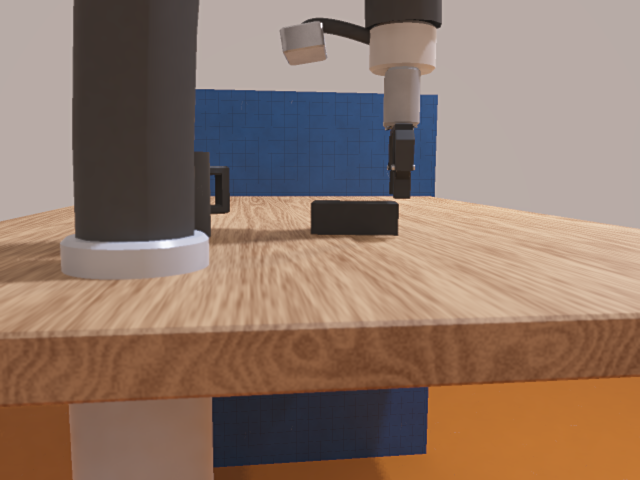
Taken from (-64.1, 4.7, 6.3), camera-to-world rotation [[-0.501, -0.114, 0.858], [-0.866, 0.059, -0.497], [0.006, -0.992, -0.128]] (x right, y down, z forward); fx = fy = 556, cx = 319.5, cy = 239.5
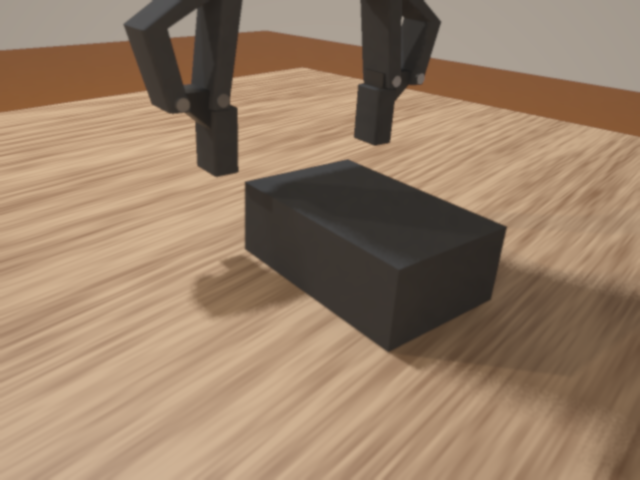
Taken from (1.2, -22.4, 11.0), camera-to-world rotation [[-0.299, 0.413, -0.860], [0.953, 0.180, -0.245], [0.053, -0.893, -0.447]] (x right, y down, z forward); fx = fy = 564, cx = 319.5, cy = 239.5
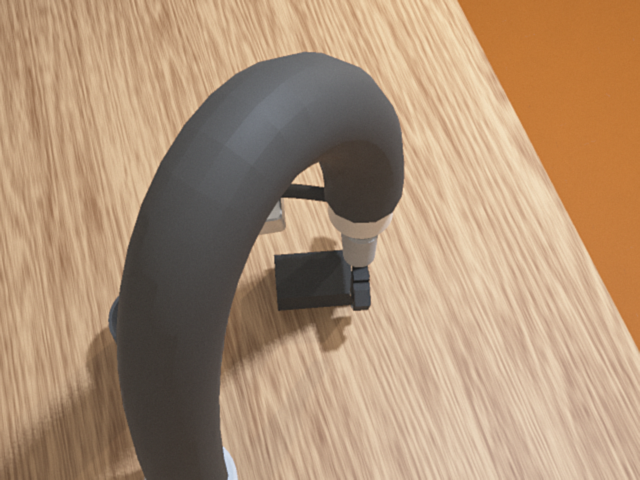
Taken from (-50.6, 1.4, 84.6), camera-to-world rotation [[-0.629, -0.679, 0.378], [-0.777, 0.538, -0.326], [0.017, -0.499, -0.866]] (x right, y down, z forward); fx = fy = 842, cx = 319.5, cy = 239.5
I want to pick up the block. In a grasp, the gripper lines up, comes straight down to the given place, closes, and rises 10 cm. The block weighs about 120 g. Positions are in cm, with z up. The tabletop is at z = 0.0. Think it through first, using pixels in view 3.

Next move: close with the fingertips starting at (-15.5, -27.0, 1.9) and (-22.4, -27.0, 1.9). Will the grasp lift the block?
Open fingertips: (306, 258) and (346, 302)
Their height above the table: 1.9 cm
Way in: a finger hits the block at (298, 253).
Answer: No
